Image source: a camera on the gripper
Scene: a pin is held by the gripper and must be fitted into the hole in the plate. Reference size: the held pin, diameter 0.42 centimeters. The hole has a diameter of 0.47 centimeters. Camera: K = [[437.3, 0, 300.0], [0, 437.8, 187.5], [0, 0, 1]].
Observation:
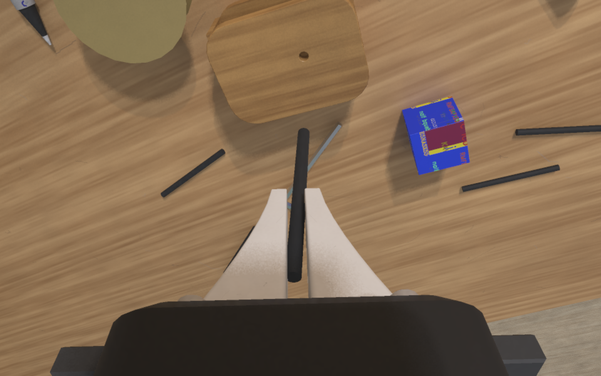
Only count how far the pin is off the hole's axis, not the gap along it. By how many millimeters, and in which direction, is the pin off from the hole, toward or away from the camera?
3.8 mm toward the camera
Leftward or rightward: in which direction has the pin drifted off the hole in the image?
Rightward
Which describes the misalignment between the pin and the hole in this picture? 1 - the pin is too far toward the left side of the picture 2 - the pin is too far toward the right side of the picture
2
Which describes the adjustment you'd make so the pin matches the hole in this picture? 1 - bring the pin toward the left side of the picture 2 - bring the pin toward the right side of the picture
1
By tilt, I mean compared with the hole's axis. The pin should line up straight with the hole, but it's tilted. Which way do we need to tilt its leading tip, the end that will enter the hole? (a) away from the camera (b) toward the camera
a
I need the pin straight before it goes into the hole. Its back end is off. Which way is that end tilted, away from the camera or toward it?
Away from the camera.
